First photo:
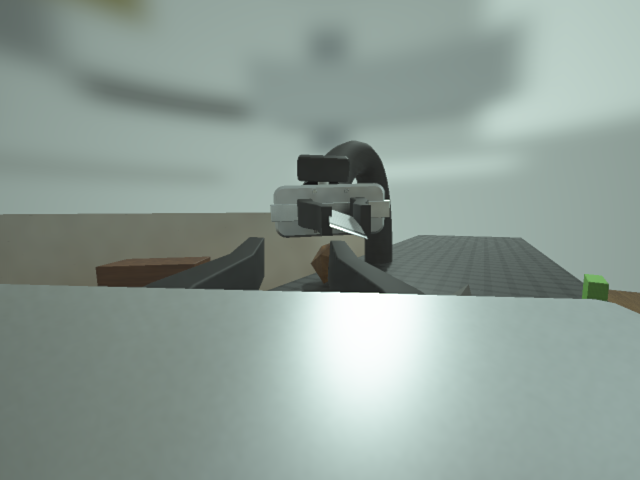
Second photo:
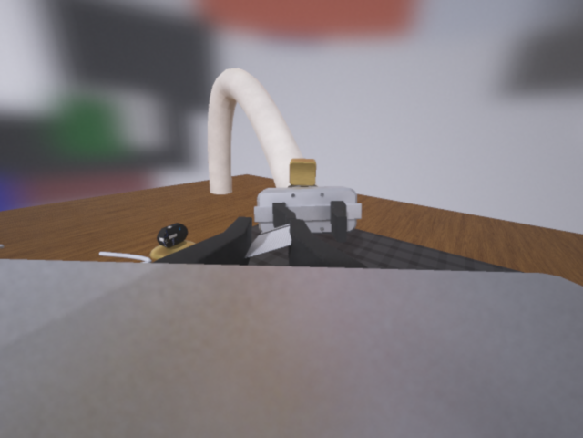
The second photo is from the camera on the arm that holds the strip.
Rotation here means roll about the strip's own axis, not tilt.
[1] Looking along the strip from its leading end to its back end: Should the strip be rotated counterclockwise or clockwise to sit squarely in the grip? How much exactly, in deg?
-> Counterclockwise, 20°
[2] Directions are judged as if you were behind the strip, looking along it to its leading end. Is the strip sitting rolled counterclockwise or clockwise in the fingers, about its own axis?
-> Counterclockwise
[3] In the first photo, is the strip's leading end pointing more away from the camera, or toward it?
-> Toward
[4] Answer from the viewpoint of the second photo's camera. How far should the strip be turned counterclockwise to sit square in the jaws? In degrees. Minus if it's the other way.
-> -20
